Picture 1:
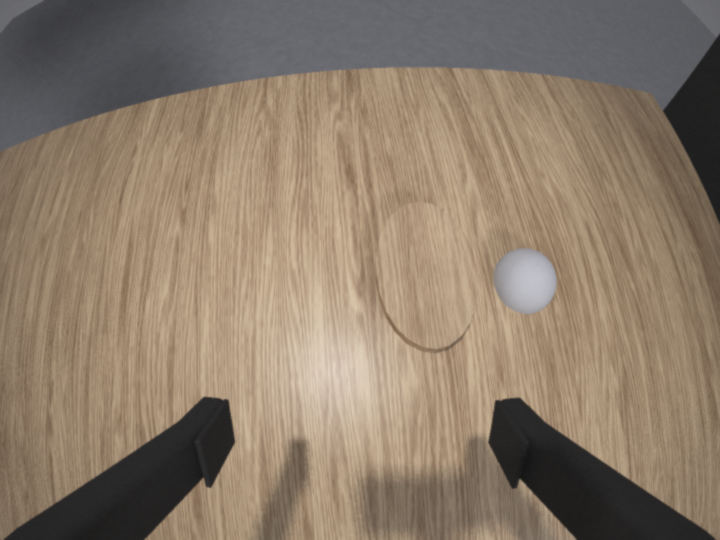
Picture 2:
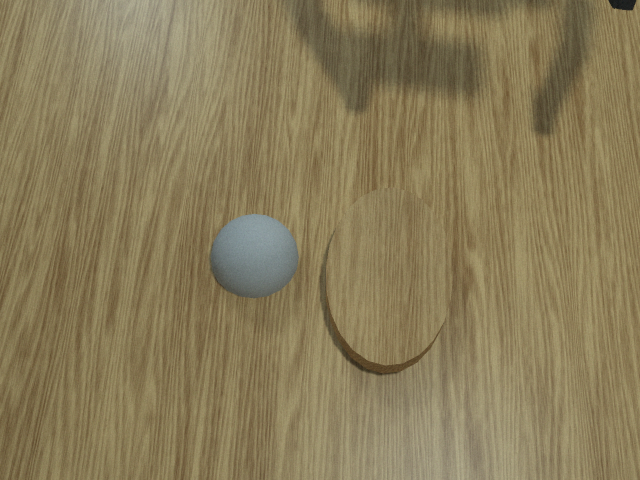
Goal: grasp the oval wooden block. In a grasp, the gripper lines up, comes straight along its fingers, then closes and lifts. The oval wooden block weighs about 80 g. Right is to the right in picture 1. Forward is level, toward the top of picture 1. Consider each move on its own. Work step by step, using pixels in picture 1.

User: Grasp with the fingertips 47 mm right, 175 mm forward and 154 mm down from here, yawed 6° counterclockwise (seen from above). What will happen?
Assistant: Open fingertips: (360, 217) and (463, 209)
Their height above the table: 4 mm
Way in: a finger hits the table at (350, 229).
Answer: A finger hits the table on the way in.

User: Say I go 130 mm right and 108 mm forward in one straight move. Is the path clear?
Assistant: Path of the gripper's tip: (361, 427) to (607, 184)
Height above the table: 158 mm to 158 mm
Nothing is in the way.
Answer: Yes
